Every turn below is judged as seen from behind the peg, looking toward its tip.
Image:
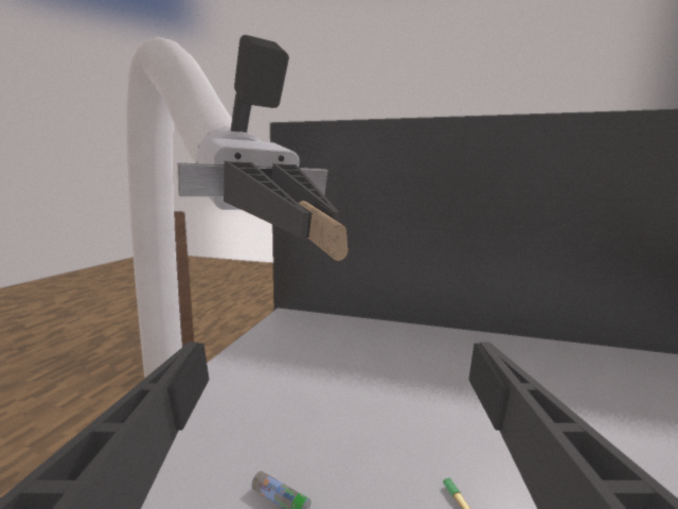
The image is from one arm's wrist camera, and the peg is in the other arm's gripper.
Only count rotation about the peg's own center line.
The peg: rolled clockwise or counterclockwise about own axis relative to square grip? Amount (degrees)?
clockwise, 15.3°
